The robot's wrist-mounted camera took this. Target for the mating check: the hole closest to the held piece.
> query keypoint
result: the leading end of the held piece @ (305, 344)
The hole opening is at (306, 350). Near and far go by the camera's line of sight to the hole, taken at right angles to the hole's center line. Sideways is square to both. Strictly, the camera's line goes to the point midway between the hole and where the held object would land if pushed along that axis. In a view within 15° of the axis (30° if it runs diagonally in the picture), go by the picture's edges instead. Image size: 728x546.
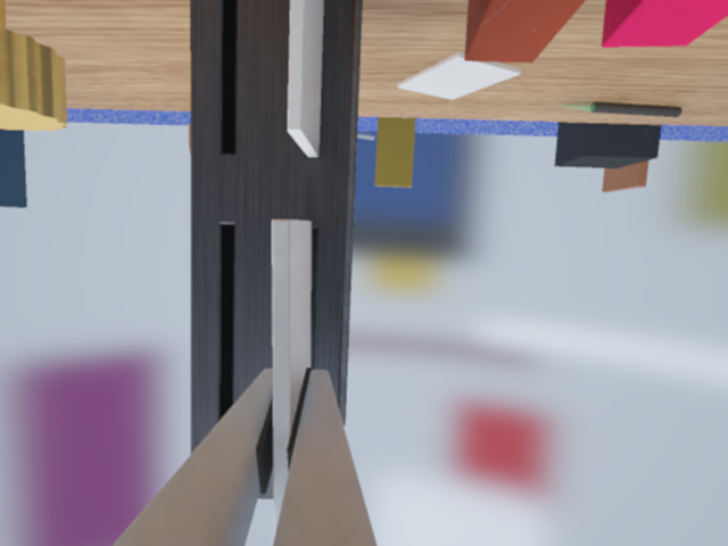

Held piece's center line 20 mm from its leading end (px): (297, 371)
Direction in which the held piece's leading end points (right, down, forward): [-0.06, -0.11, 0.99]
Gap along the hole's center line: 1.3 mm
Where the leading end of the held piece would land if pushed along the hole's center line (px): (306, 342)
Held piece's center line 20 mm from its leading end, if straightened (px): (292, 371)
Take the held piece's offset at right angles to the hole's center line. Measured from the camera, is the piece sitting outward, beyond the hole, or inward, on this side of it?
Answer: Inward
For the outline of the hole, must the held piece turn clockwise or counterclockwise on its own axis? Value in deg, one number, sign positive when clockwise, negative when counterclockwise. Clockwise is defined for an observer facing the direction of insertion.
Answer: 2
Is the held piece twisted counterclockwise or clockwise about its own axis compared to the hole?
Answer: Counterclockwise
